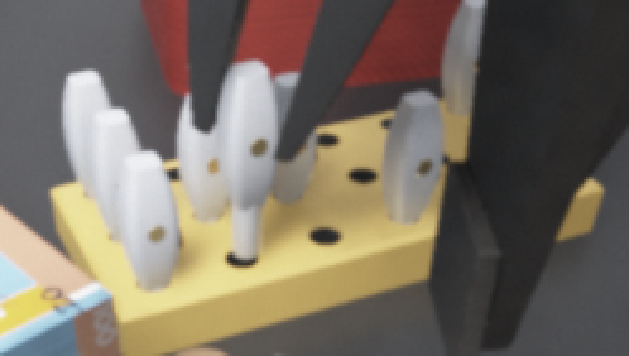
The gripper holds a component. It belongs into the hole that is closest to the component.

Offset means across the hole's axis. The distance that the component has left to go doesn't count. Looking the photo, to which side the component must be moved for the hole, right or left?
Left
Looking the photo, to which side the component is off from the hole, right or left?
Right
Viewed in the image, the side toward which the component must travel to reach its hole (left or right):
Left
